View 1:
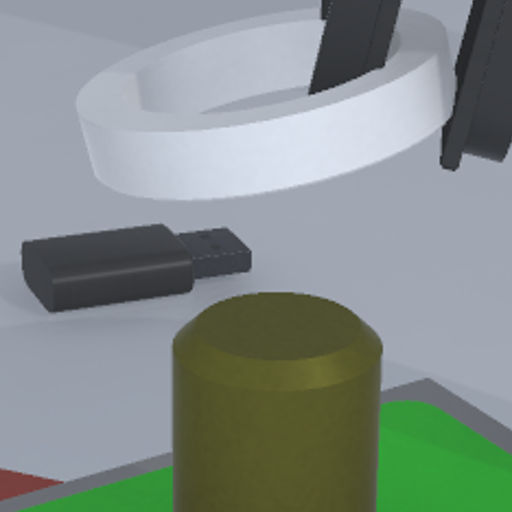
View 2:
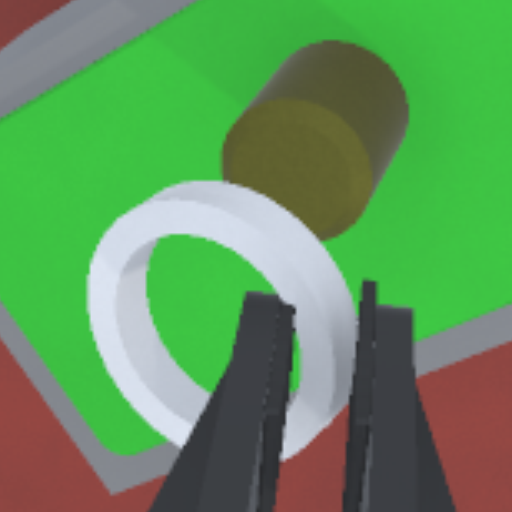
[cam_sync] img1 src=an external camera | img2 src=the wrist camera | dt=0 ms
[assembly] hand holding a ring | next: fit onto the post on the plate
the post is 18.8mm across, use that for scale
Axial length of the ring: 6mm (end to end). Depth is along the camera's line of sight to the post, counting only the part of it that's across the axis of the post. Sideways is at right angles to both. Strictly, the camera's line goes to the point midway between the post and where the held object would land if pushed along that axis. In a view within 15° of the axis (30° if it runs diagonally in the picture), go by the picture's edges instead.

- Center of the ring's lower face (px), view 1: (279, 131)
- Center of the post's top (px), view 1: (278, 325)
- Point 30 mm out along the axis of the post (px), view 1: (284, 7)
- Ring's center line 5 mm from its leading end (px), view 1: (266, 75)
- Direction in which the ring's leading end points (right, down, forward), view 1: [0.13, 0.90, 0.41]
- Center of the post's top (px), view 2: (290, 179)
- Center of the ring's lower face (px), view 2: (234, 313)
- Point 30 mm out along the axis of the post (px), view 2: (208, 302)
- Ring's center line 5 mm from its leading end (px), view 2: (209, 333)
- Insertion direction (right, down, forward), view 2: [0.35, -0.45, 0.82]
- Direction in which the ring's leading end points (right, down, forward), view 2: [0.56, -0.38, 0.74]
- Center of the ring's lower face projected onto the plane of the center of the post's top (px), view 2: (288, 227)
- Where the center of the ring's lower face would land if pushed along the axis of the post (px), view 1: (275, 355)
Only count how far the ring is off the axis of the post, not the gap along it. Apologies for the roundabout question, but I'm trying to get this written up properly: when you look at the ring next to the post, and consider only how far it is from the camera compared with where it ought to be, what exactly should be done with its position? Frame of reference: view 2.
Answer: Move it closer to the camera
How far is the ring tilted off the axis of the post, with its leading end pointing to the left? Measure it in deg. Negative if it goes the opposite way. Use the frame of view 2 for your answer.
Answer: -13
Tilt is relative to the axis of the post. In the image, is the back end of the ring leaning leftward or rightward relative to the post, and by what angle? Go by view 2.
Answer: Leftward, 13°
